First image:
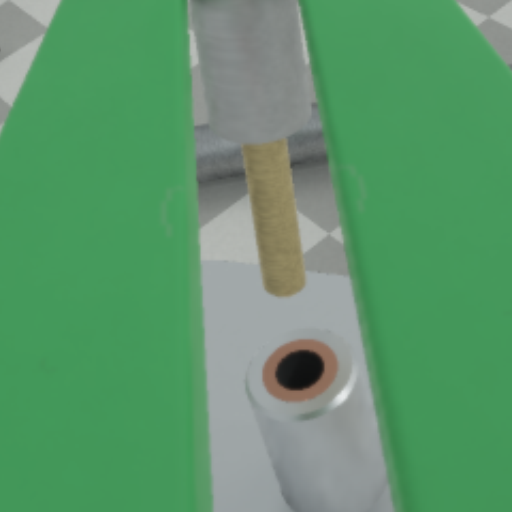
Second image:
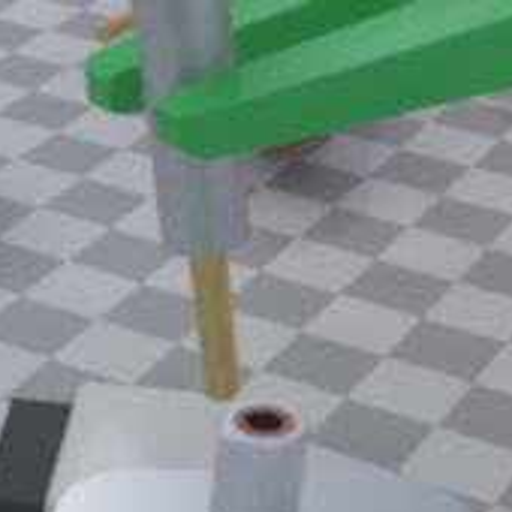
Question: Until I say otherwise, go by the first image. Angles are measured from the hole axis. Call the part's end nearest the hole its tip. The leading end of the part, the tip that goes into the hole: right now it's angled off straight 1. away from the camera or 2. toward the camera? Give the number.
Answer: 2
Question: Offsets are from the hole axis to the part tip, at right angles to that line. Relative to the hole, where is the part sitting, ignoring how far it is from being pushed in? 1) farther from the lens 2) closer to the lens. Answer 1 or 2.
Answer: 1
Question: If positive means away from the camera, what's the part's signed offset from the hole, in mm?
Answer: +5 mm
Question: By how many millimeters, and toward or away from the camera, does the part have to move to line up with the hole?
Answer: 5 mm toward the camera.
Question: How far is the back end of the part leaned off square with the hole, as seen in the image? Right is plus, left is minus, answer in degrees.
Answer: 8°
